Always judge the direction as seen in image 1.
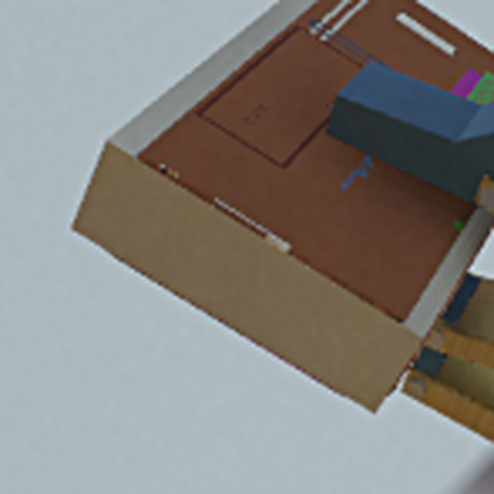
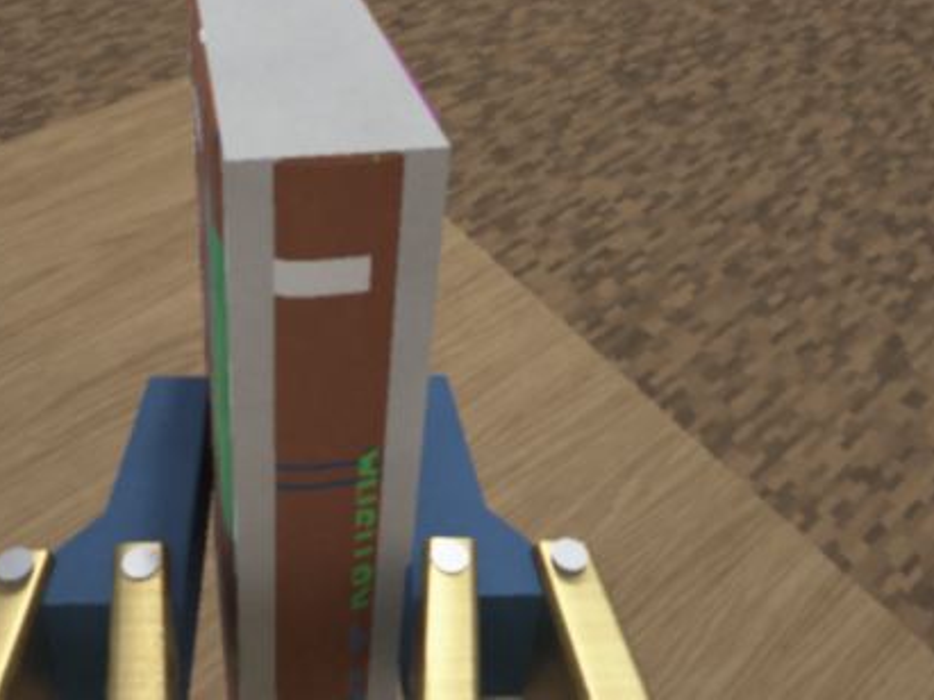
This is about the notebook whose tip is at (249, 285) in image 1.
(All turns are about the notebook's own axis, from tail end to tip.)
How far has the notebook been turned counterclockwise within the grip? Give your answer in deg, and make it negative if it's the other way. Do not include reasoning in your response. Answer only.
-9
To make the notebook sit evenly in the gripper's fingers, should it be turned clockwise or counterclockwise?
counterclockwise
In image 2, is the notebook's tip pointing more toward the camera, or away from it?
away
